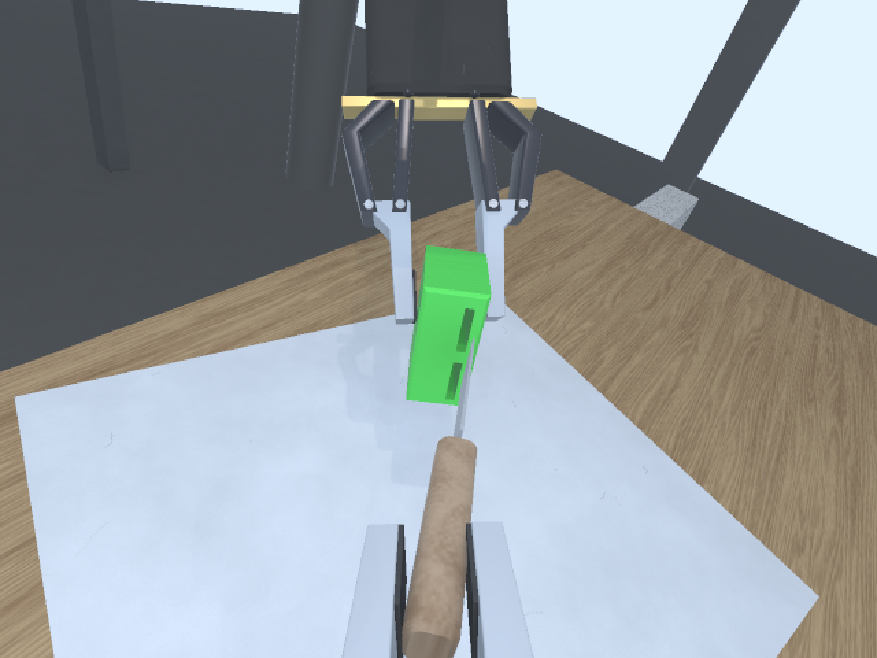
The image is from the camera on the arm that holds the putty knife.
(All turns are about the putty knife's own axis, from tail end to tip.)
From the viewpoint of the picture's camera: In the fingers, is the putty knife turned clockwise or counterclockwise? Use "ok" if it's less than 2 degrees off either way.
clockwise
